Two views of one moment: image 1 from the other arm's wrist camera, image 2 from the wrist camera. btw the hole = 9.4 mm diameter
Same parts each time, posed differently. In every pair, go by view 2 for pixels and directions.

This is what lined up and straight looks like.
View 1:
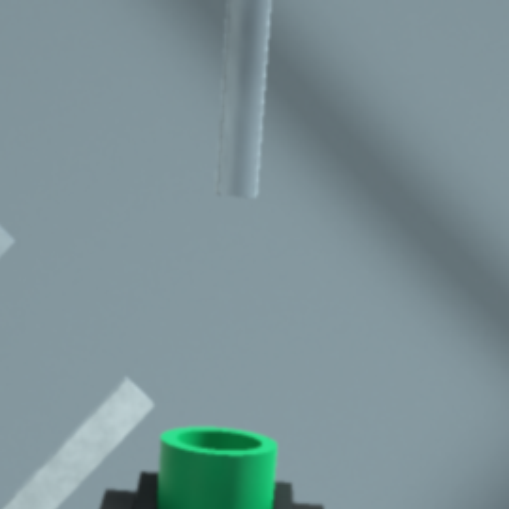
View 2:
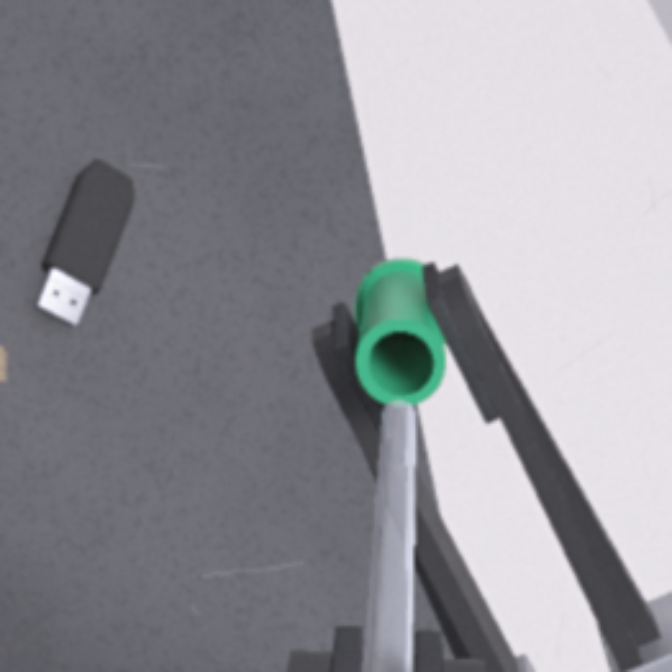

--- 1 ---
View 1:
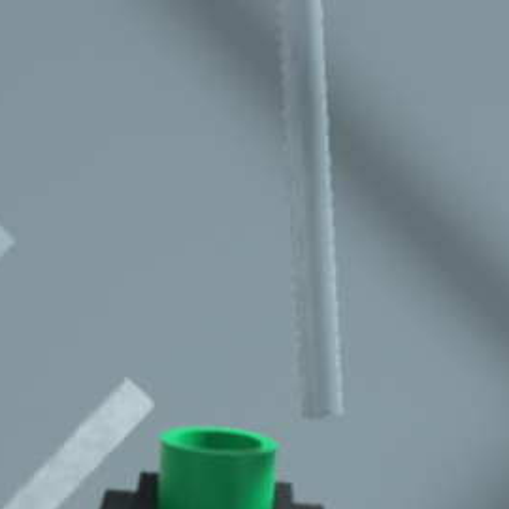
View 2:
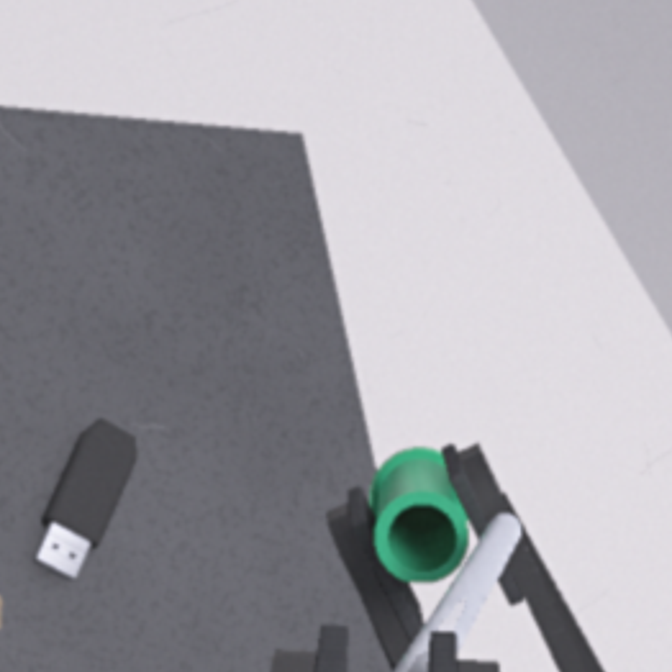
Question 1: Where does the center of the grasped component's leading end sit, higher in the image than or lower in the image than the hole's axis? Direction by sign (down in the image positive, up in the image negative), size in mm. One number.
-1.7
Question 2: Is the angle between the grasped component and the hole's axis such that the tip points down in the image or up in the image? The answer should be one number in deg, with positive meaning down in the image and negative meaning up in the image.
0
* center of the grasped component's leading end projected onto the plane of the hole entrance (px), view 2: [503, 523]
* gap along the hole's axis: 4.4 mm

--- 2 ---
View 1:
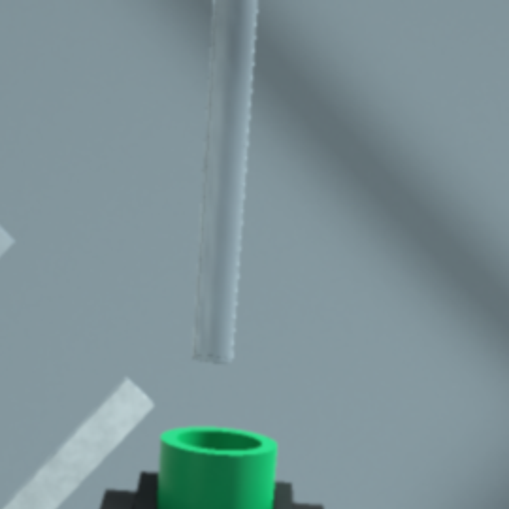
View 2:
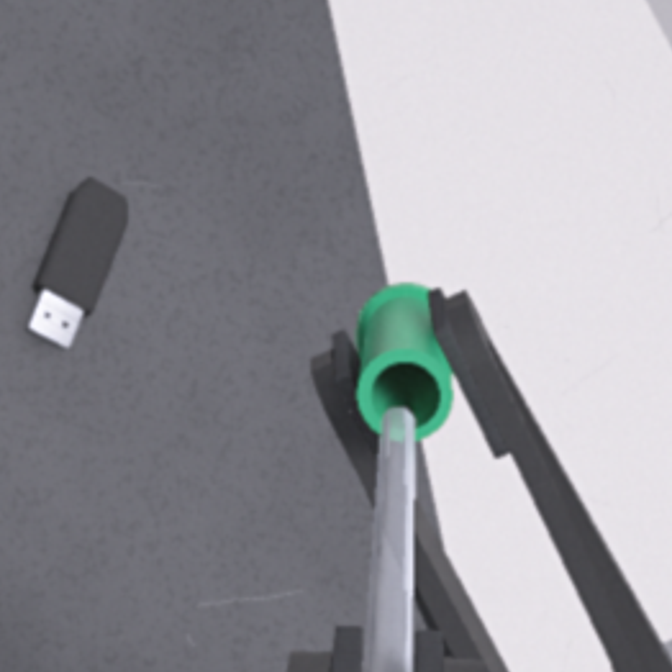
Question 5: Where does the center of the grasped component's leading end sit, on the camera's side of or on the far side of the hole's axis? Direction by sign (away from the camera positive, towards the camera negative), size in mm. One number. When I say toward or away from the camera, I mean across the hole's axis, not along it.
1.2
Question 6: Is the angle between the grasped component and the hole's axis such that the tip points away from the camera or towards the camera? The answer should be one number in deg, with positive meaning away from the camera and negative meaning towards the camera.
0
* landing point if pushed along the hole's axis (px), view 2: [398, 404]
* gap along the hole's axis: 8.9 mm

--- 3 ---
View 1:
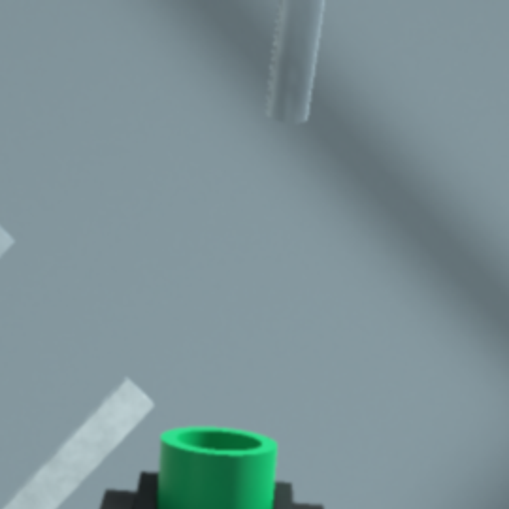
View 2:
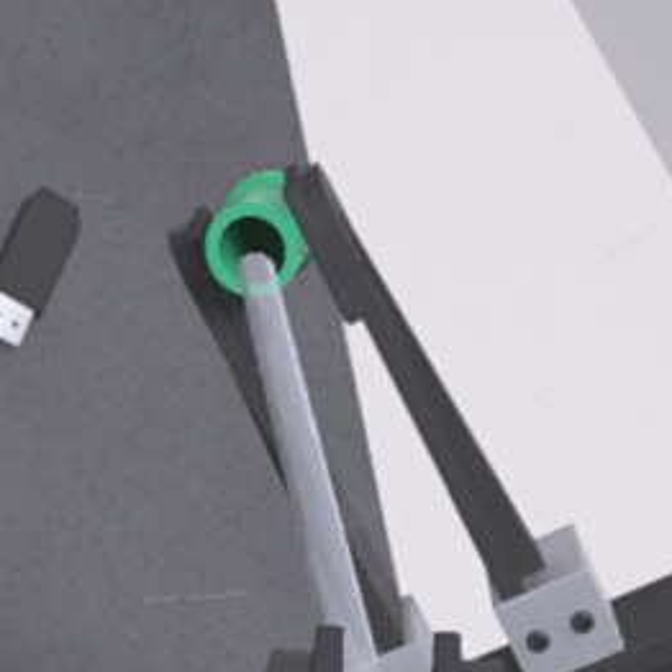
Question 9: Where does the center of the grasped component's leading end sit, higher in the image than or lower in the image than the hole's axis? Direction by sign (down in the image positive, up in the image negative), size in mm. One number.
-1.7
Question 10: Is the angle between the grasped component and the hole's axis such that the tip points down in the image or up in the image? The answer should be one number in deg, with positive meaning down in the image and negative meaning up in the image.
-18
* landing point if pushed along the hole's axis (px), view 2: [281, 237]
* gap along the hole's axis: 34.1 mm
